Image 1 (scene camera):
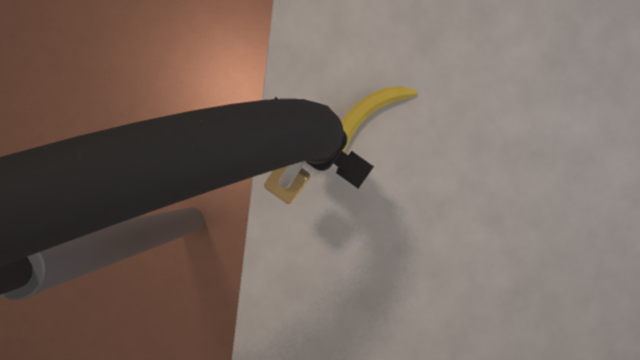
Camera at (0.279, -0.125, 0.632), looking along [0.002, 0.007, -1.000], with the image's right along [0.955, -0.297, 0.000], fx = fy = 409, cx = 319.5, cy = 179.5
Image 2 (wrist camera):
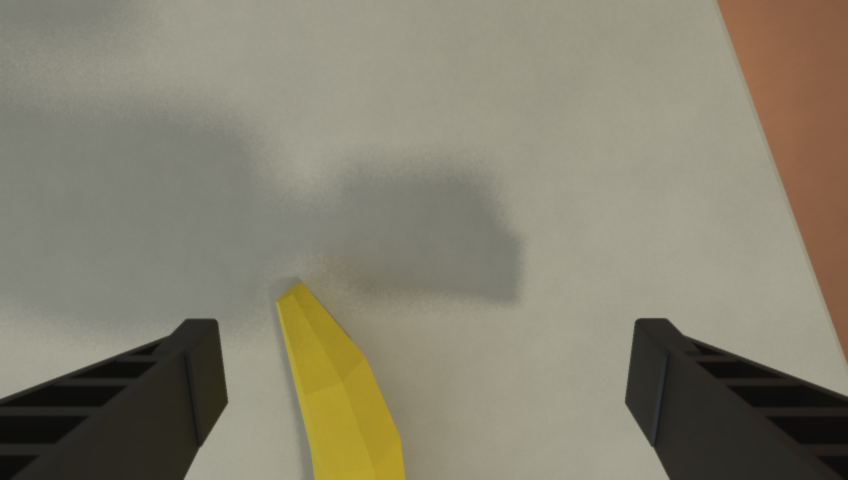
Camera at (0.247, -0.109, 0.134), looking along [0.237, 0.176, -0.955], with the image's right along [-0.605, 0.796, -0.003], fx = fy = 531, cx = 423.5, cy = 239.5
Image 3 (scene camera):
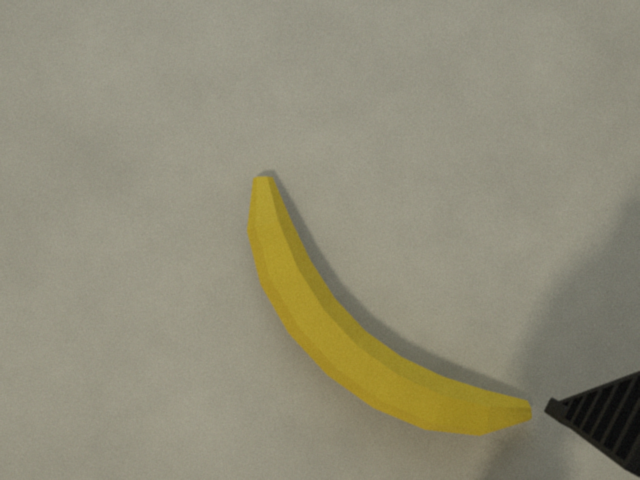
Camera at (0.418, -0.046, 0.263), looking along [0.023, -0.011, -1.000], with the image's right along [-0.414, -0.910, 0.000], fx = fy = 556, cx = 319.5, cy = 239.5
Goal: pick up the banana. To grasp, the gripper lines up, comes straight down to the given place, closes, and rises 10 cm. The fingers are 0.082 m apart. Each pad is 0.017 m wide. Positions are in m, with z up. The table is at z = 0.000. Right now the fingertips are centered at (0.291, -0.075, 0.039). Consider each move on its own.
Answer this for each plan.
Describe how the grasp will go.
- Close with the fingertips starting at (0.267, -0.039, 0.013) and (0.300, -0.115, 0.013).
The fingers miss it, and close on air.
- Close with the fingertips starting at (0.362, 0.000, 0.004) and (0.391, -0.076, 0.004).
It's held firmly, and lifts cleanly.
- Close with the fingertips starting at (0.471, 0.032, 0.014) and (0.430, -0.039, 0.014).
A finger hits the banana on the way in.
